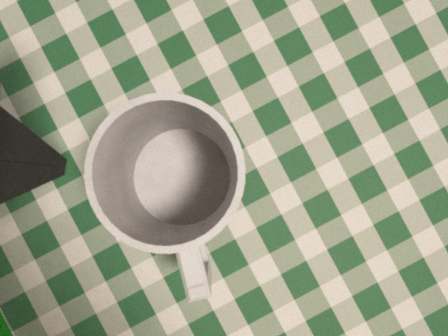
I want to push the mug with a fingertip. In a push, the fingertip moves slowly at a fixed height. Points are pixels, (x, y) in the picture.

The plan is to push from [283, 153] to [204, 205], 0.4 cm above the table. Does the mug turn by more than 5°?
Yes
